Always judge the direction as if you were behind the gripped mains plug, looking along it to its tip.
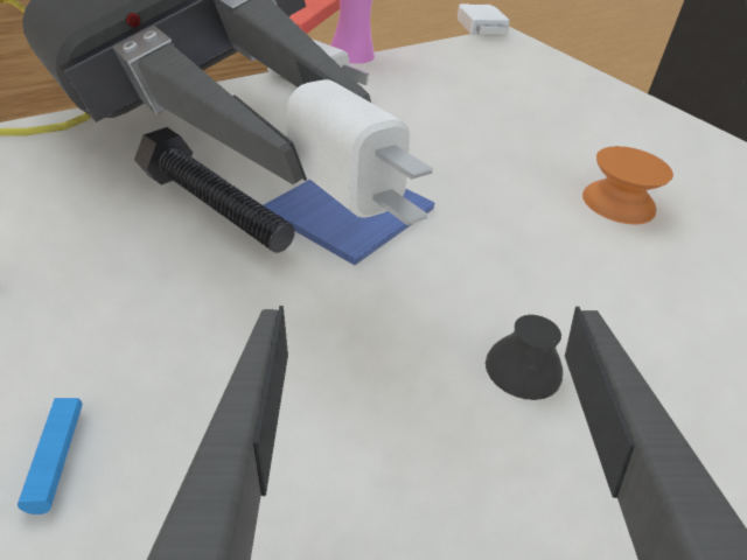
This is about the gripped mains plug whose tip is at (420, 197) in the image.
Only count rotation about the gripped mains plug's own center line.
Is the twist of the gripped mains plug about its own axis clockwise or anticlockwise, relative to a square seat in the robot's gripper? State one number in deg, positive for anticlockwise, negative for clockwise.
+20
